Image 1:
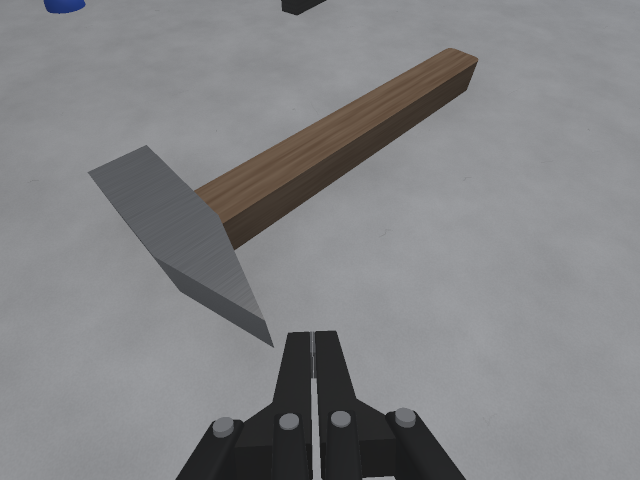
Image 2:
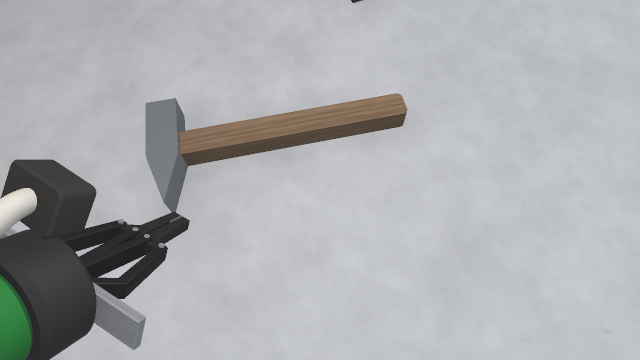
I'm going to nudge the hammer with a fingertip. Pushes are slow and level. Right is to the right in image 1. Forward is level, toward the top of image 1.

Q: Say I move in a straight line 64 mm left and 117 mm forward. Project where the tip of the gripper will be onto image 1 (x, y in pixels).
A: [207, 146]

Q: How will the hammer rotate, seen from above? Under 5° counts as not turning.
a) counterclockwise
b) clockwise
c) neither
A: a
